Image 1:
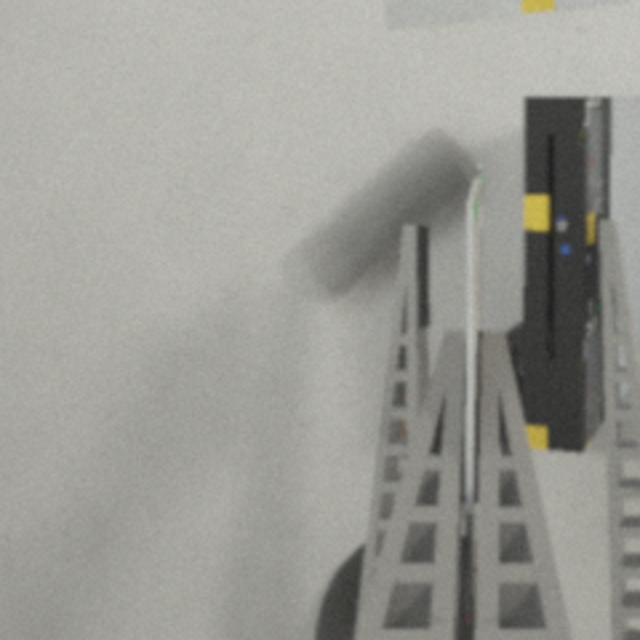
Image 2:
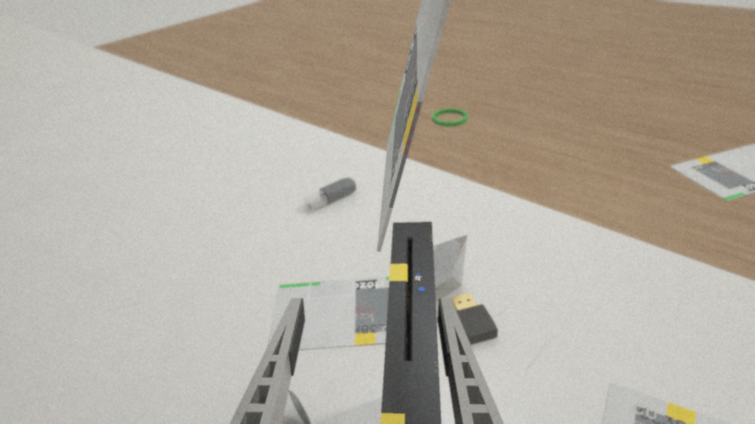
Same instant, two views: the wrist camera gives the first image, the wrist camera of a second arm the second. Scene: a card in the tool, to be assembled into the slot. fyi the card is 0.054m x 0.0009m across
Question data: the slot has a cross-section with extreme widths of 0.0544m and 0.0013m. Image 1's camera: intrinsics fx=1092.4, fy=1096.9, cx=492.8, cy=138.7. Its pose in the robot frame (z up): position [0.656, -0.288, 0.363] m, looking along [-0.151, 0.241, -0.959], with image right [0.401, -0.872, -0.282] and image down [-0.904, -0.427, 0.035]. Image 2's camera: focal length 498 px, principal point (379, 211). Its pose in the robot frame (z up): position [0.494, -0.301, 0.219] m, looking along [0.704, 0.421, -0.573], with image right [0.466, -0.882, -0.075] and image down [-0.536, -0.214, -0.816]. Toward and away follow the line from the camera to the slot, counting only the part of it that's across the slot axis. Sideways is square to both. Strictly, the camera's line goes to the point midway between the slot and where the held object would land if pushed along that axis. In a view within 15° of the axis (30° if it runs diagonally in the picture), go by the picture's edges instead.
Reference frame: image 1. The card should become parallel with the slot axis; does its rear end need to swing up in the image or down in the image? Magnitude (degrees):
Up, 8.5°
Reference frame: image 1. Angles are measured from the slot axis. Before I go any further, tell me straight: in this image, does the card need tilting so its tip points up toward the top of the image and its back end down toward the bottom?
No
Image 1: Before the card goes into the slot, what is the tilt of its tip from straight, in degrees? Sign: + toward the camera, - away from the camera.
-13.8°
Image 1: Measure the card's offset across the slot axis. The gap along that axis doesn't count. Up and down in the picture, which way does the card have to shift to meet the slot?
Up
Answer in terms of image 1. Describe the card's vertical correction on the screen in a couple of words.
Move it up
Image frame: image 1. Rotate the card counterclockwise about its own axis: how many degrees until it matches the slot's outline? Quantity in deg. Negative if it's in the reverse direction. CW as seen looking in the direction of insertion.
0.0
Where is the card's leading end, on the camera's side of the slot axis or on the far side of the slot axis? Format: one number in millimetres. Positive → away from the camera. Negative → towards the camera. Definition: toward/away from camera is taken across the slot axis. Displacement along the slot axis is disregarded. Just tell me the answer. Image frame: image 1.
+6.2
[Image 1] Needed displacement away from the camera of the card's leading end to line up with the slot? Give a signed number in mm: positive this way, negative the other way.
-6.2
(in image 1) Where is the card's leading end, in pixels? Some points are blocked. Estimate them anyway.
(480, 294)
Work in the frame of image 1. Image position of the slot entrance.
(549, 248)
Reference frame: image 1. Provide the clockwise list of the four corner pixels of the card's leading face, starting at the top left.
(478, 170), (482, 170), (482, 417), (477, 417)
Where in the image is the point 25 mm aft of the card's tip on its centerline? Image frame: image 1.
(477, 319)
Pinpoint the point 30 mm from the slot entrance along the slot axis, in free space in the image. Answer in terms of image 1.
(517, 267)
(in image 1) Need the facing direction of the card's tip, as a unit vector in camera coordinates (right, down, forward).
[0.00, -0.04, 1.00]
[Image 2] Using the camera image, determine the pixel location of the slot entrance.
(409, 290)
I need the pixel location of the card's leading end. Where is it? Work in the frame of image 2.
(384, 187)
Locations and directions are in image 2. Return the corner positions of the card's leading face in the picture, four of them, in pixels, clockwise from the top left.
(387, 142), (390, 142), (380, 248), (376, 248)
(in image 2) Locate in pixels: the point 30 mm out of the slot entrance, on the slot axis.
(404, 214)
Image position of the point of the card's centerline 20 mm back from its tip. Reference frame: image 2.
(401, 120)
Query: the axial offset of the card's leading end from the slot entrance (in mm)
42.1 mm
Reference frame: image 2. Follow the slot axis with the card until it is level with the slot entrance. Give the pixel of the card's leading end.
(393, 299)
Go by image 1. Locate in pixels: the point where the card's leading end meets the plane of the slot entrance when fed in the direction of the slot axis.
(530, 264)
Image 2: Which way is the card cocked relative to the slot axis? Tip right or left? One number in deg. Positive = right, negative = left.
-16.1
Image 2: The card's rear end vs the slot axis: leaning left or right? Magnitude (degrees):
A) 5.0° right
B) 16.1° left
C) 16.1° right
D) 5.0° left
C
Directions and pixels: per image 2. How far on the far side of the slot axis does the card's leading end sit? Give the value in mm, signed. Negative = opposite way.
-3.8
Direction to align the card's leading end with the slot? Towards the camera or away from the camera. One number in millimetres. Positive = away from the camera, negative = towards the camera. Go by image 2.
+3.8
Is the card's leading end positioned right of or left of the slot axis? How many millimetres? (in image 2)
Left, 5.0 mm
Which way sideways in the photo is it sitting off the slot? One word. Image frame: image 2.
left
